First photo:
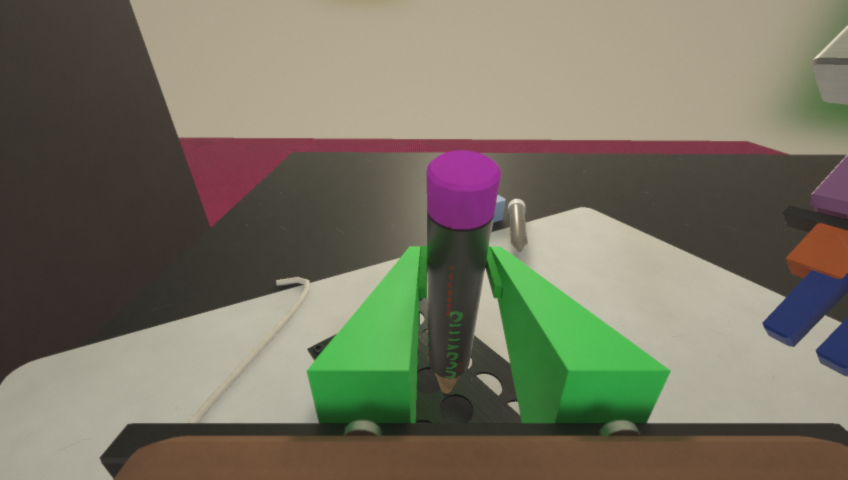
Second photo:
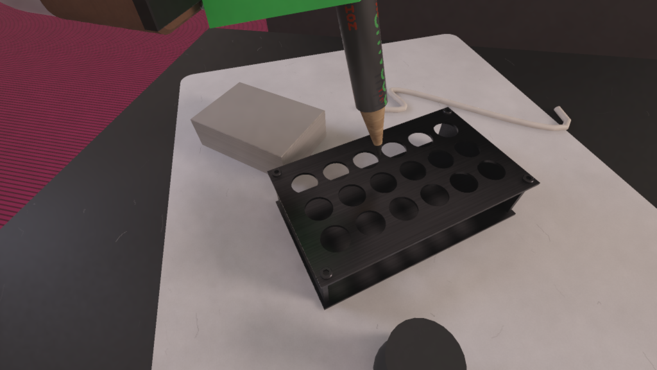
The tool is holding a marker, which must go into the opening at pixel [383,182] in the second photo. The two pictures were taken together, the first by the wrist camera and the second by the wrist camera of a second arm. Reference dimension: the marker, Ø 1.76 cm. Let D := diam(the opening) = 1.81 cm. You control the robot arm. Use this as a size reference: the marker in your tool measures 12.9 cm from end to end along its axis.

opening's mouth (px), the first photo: (456, 409)
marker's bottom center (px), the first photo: (445, 396)
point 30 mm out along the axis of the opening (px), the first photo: (460, 371)
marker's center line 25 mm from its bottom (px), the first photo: (447, 372)
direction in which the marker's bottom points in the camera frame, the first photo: [0.00, 0.73, 0.69]
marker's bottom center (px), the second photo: (379, 154)
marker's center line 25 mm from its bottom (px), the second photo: (374, 122)
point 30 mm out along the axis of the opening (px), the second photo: (388, 149)
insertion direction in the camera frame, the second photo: [0.03, 0.63, 0.77]
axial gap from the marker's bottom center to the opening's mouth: 18.3 mm
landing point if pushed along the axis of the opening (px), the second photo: (377, 173)
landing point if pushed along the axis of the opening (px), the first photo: (444, 418)

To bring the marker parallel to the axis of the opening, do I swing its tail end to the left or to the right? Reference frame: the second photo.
right

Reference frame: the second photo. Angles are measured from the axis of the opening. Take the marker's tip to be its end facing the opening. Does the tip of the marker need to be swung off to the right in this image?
No.

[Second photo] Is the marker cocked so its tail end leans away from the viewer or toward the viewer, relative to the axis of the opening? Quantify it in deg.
1° away

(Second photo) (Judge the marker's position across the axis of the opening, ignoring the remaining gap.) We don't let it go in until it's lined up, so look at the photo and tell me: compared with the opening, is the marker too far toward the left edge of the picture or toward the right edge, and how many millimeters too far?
Toward the left edge, 5.1 mm

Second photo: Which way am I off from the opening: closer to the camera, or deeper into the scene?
Deeper into the scene.

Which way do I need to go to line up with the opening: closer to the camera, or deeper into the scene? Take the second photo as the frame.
Closer to the camera.

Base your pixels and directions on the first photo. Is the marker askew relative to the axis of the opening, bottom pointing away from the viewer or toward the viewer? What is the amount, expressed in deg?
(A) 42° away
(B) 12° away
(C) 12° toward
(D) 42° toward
B

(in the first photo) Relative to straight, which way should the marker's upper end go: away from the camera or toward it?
Its upper end should go away from the camera.
